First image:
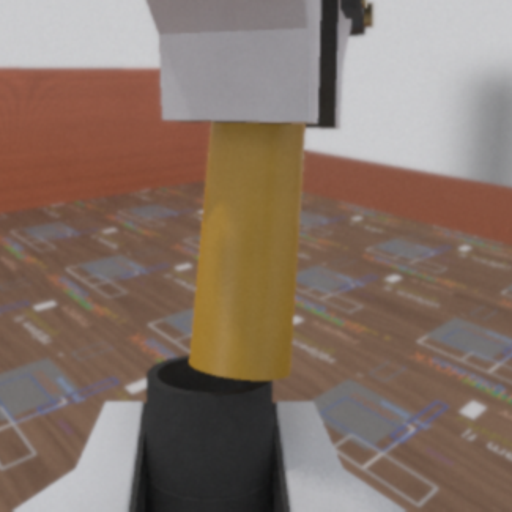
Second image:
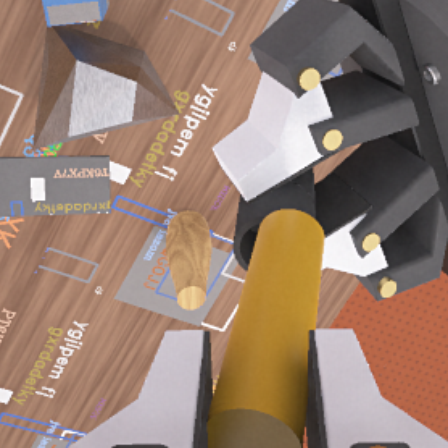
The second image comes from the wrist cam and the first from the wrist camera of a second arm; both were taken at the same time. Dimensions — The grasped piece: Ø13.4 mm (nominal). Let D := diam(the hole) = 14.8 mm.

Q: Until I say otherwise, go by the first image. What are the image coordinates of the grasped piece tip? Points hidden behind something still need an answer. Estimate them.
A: (239, 366)

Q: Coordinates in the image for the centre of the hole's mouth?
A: (209, 372)

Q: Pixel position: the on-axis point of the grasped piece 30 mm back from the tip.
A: (256, 143)

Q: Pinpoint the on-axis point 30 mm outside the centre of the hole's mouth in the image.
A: (209, 159)

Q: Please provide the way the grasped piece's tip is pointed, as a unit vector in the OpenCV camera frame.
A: [-0.09, 0.98, -0.18]

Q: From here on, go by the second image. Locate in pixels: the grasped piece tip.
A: (291, 237)

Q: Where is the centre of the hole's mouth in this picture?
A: (274, 249)

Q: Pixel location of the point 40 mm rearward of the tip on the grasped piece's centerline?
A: (255, 426)

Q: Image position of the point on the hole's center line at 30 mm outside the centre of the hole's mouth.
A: (268, 382)

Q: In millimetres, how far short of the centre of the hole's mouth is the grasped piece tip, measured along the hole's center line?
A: 2.4 mm

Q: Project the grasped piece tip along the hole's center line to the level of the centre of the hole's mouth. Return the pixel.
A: (291, 229)

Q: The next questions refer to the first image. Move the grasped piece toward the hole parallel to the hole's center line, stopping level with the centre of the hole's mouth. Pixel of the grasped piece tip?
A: (239, 385)

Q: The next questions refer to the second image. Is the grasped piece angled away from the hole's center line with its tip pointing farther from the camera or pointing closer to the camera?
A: farther

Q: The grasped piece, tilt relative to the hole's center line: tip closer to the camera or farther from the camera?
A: farther

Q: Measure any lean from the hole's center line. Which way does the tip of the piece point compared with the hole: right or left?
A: Right

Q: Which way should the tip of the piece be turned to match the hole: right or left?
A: Left

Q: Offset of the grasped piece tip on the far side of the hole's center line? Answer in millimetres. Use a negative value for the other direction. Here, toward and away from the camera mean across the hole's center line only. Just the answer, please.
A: -5.5

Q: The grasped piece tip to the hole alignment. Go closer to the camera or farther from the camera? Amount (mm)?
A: farther, 5.5 mm

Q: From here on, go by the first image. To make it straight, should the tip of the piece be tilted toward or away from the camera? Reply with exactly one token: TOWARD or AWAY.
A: AWAY

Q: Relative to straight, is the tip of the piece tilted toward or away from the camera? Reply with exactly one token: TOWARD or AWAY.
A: TOWARD
